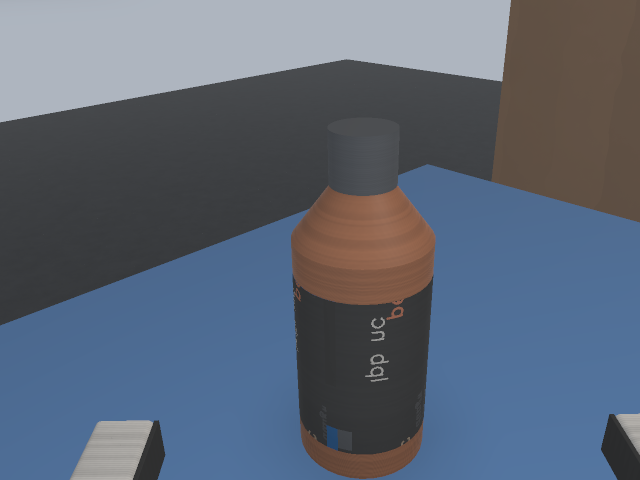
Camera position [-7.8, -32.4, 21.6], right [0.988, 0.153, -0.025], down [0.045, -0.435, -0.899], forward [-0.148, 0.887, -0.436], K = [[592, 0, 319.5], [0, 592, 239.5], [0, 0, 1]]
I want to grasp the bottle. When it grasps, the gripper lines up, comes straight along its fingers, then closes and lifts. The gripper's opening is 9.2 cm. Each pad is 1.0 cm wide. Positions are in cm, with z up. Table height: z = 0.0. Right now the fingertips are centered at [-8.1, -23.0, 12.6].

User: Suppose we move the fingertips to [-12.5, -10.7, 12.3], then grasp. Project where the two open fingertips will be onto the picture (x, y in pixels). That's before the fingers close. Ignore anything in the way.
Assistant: [179, 212] and [406, 207]

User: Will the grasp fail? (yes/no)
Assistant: yes

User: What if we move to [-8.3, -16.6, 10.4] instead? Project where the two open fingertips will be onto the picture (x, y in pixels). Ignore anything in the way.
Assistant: [244, 342] and [531, 338]

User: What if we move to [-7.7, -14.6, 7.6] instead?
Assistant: [279, 373] and [528, 369]

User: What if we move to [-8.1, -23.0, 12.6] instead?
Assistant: [162, 436] and [604, 430]
